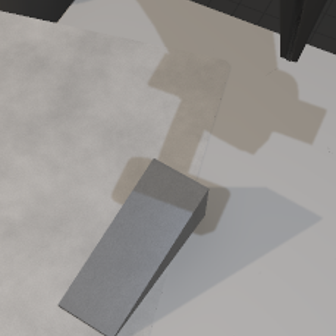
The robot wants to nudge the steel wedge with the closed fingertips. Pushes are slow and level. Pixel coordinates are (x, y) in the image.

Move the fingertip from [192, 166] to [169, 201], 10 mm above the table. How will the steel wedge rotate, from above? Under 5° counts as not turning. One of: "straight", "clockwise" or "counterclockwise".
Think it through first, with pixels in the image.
In the image, it goes mostly down.
The center of mass is at [147, 234].
The push's line passes through the center of mass.
Pushing down, through the center of mass, slides it with almost no turn.
Answer: straight
